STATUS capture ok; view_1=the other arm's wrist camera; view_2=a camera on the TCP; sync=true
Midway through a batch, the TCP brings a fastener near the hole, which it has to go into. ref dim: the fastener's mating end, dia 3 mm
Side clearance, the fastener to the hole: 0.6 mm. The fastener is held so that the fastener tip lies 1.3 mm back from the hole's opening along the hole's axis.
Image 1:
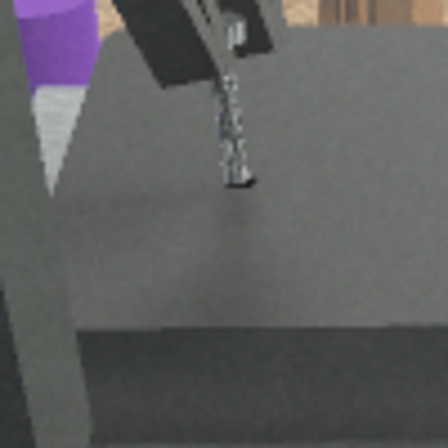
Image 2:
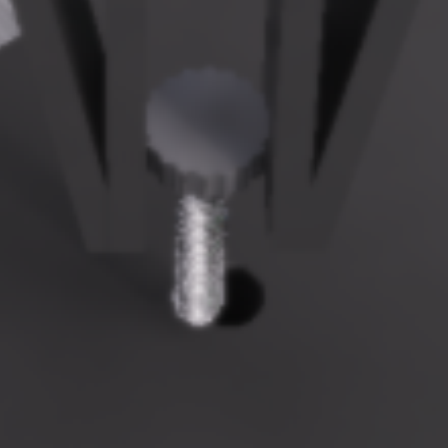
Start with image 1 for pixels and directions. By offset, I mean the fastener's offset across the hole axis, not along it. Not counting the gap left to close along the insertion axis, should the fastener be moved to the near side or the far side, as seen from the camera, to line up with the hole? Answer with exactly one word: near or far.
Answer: far
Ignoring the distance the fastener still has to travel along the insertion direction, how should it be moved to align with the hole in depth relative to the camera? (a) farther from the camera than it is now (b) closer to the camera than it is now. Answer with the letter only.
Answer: a
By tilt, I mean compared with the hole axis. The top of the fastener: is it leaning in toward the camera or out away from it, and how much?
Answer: Out away from the camera, 3.2 degrees
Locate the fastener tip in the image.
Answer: (237, 179)
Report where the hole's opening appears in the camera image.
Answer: (240, 181)
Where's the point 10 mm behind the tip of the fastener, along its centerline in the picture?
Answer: (226, 104)
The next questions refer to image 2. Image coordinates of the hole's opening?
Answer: (229, 294)
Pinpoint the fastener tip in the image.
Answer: (197, 304)
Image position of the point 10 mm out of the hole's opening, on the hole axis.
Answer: (235, 225)
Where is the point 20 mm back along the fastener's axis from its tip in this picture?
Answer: (206, 128)
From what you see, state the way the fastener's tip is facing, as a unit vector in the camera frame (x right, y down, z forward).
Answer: [0.00, 0.53, 0.85]
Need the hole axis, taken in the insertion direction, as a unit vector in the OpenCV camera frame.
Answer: [0.00, 0.46, 0.89]
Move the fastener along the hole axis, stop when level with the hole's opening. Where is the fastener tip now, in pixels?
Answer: (196, 313)
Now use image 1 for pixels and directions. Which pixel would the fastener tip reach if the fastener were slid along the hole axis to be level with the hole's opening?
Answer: (237, 189)
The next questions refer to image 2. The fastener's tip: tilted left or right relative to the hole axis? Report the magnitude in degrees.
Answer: right, 0.5°
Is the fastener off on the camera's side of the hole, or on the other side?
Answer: the camera's side
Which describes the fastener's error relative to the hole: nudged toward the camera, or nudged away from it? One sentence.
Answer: It's nudged toward the camera.
